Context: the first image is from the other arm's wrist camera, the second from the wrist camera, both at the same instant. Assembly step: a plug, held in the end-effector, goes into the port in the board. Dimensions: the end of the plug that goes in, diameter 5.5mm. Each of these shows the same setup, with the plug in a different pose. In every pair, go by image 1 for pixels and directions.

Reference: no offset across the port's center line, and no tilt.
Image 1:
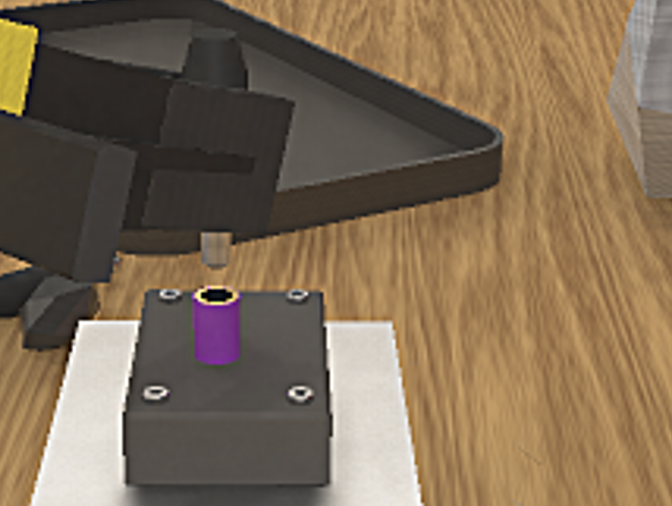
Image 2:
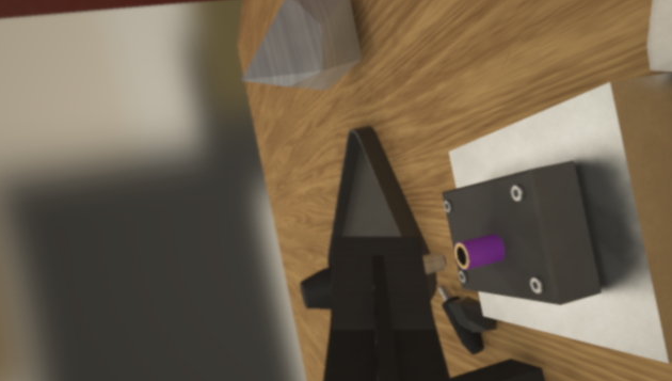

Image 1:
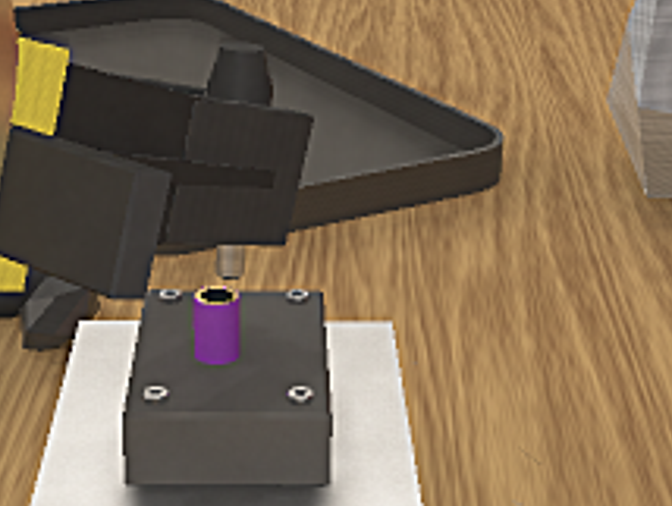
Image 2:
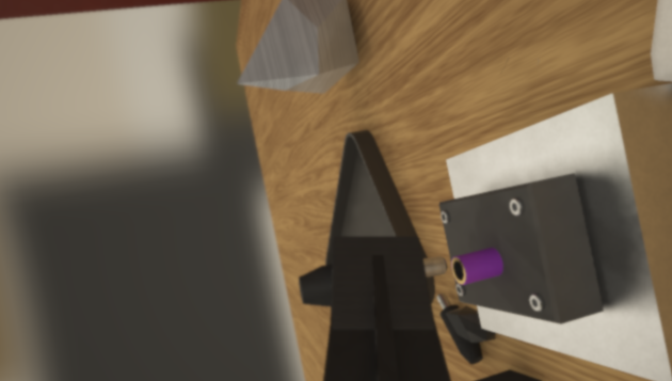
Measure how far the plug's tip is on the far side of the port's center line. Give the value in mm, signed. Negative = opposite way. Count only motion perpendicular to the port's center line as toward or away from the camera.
+3
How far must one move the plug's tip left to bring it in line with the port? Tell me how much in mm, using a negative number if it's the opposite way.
+2
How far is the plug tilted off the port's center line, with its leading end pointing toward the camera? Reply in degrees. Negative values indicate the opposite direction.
+3
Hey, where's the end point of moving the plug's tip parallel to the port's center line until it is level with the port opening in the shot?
[230, 289]
